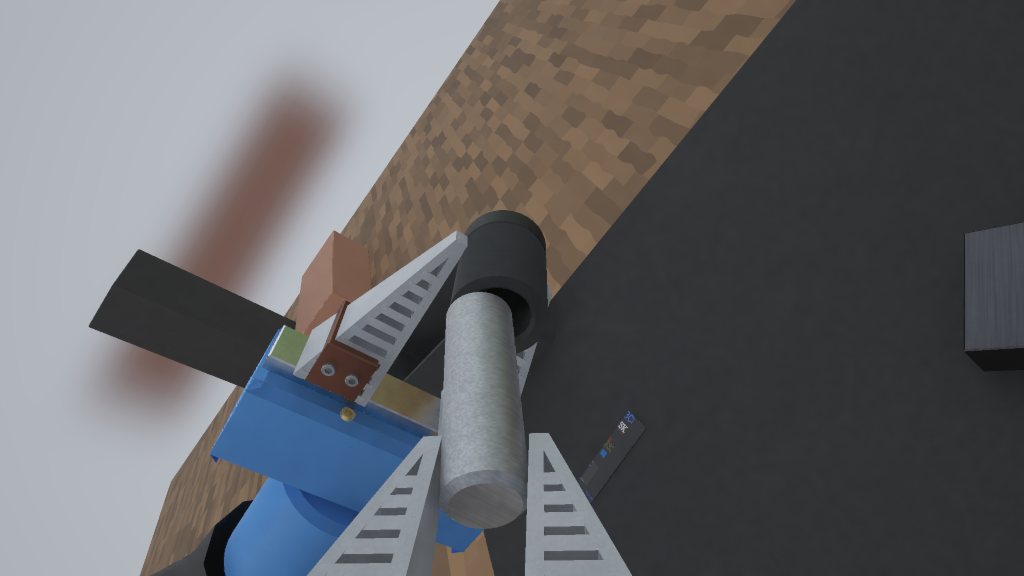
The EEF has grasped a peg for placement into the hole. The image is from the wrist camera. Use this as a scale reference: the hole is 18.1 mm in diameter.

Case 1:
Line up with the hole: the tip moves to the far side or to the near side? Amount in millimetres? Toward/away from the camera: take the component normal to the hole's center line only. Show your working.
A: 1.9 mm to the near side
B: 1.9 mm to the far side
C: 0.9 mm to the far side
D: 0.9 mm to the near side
Tip at [479, 314], hole at [498, 317]
Gap along the axis ≈ 0.9 mm
Pushed straight in, it lands at [479, 313]
Its miss has a component of 2.5 px to the near side
Scale that way ≈ 2.92 px/mm
Offset = 2.5 / 2.92 = 0.9 mm
So: C

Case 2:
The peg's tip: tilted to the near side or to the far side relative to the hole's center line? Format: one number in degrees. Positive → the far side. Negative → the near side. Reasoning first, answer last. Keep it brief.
Tip at [479, 314]
50 mm back along its center line: [484, 465]
If it were straight, that would be at [460, 461]
The difference has a component of 2.8 px to the far side
At about 3.26 px/mm, that's 2.8 / 3.26 = 0.9 mm
Its back end leans asin(0.9 / 50) = 1° that way, so its tip points to the near side
So: -1

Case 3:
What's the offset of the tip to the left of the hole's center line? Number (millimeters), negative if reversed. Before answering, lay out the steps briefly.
Tip at [479, 314], hole at [498, 317]
Gap along the axis ≈ 0.9 mm
Pushed straight in, it lands at [479, 313]
Its miss has a component of 19.5 px left
Scale that way ≈ 3.64 px/mm
Offset = 19.5 / 3.64 = 5.4 mm
So: 5.4
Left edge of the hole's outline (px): [465, 314]
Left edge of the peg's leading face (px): [452, 313]
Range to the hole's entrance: 16.4 cm
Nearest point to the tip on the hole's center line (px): [498, 319]
